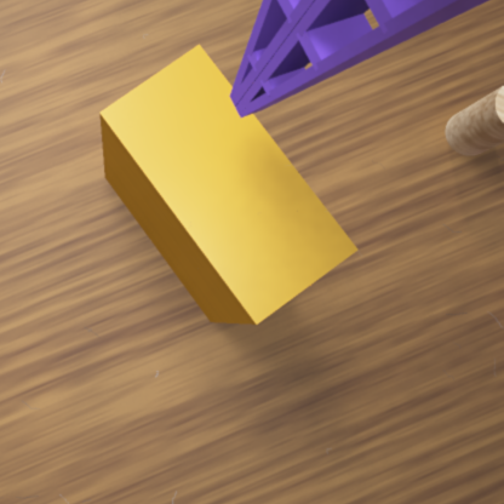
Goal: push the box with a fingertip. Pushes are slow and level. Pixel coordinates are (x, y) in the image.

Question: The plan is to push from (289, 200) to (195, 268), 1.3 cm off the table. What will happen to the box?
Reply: It slides, and turns clockwise by about 40° (seen from above).

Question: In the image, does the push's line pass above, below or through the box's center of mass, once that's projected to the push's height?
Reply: Below it

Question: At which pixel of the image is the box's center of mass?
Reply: (205, 206)

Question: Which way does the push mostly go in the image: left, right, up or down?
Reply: left
